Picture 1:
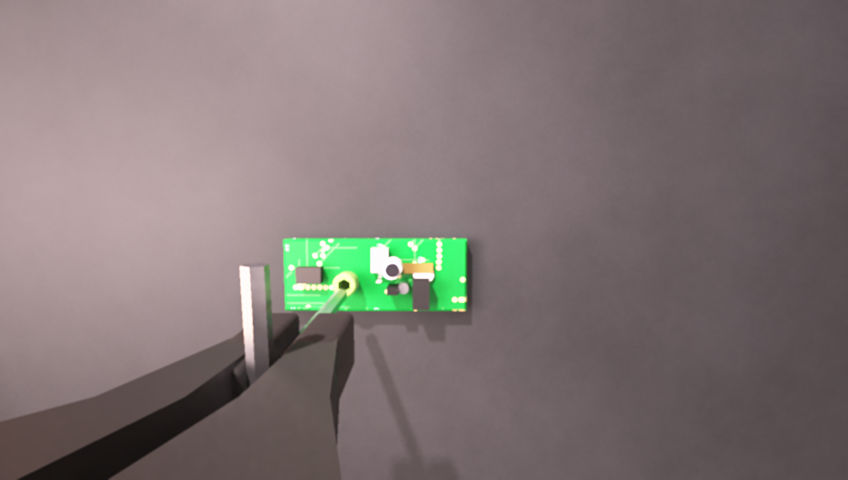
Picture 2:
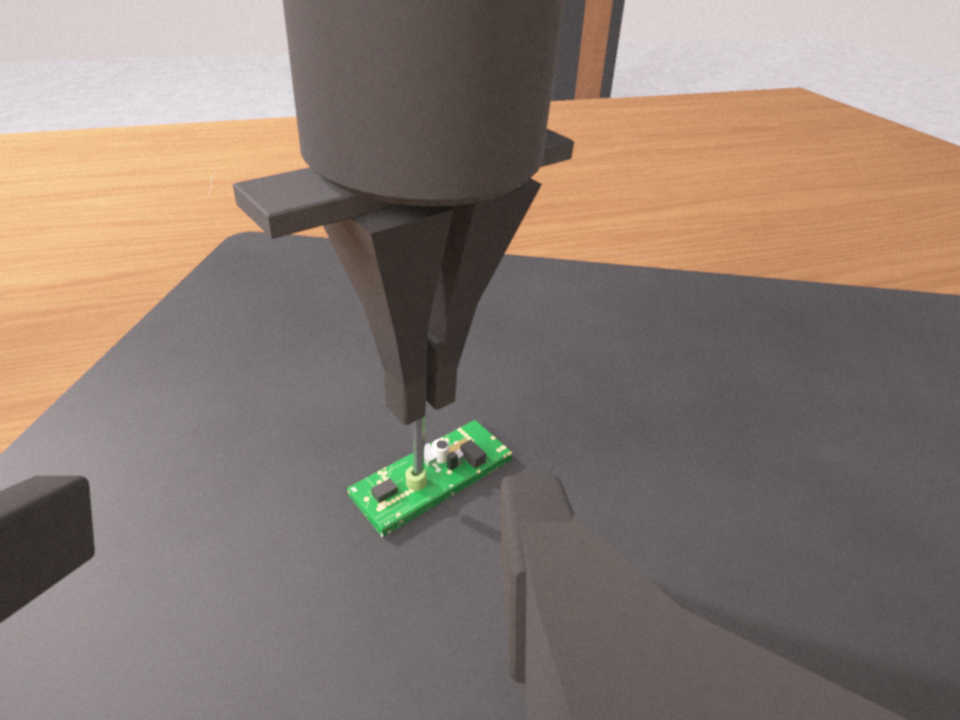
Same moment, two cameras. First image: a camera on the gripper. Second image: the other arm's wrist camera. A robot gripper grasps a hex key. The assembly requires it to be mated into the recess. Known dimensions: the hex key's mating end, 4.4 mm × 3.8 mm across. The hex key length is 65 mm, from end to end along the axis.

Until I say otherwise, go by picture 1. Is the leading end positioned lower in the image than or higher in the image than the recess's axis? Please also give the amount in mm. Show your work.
Leading end at (341, 294), recess at (344, 285)
Gap along the axis ≈ 3.3 mm
Pushed straight in, it lands at (343, 292)
Its miss has a component of 6.8 px down in the image
Scale that way ≈ 2.92 px/mm
Offset = 6.8 / 2.92 = 2.3 mm
=> lower, 2.3 mm
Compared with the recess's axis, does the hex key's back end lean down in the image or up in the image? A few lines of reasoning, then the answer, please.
Leading end at (341, 294)
10 mm back along its center line: (334, 303)
If it were straight, that would be at (333, 301)
The difference has a component of 1.6 px down in the image
At about 3.23 px/mm, that's 1.6 / 3.23 = 0.5 mm
Its back end leans asin(0.5 / 10) = 3° that way, so its leading end points up in the image
=> down
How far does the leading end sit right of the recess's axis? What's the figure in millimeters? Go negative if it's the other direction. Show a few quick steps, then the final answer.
Leading end at (341, 294), recess at (344, 285)
Gap along the axis ≈ 3.3 mm
Pushed straight in, it lands at (343, 292)
Its miss has a component of 0.8 px left
Scale that way ≈ 2.95 px/mm
Offset = 0.8 / 2.95 = 0.3 mm
=> -0.3
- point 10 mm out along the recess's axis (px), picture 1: (337, 291)
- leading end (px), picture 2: (418, 470)
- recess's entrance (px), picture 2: (416, 472)
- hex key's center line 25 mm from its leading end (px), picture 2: (419, 425)
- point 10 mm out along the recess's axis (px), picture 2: (415, 454)
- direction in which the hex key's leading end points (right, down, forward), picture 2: [-0.07, 0.77, 0.63]
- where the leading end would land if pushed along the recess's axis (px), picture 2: (418, 476)
